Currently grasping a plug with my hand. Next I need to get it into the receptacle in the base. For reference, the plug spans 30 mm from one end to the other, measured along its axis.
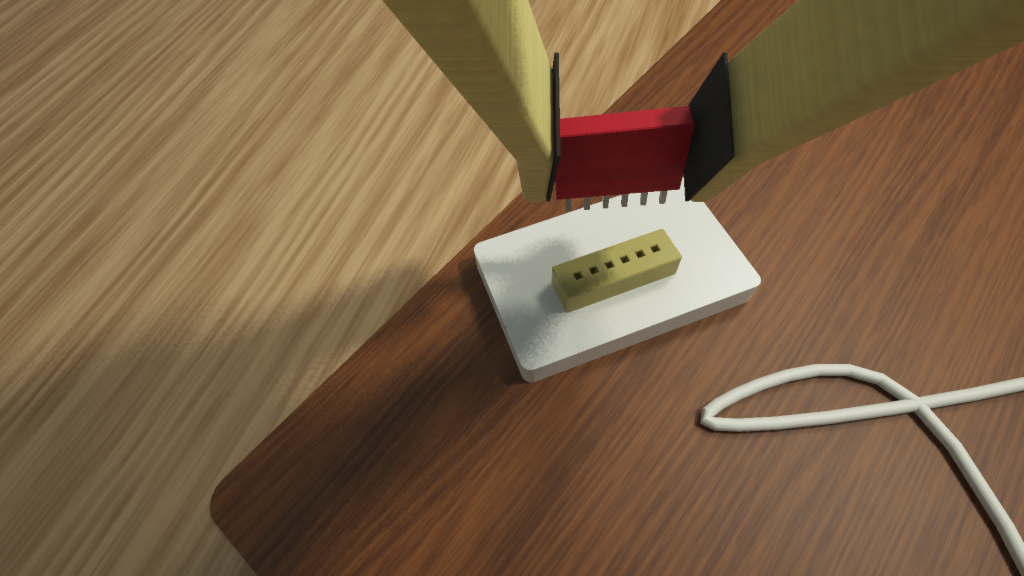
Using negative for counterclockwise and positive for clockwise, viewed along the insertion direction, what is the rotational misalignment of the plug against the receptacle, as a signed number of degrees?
+20°

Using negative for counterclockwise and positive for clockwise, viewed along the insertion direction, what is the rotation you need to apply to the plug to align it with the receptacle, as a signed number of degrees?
-20°

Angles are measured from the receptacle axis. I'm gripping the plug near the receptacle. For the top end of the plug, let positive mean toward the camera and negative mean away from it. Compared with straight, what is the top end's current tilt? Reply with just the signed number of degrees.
2

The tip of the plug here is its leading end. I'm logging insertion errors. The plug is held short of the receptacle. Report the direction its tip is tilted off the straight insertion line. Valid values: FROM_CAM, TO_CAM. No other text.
FROM_CAM

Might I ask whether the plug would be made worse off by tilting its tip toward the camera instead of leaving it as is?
No

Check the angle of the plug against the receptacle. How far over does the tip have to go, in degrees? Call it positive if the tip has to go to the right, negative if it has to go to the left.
-3°

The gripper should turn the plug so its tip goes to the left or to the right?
So the tip goes to the left.

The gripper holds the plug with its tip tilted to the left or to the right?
The tip is tilted to the right.

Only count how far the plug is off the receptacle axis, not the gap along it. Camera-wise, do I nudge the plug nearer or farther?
nearer

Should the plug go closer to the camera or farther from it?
Closer

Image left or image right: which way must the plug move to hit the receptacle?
Image right

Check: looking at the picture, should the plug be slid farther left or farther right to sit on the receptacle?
Farther right

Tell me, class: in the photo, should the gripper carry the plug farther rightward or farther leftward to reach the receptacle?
It should carry it farther rightward.
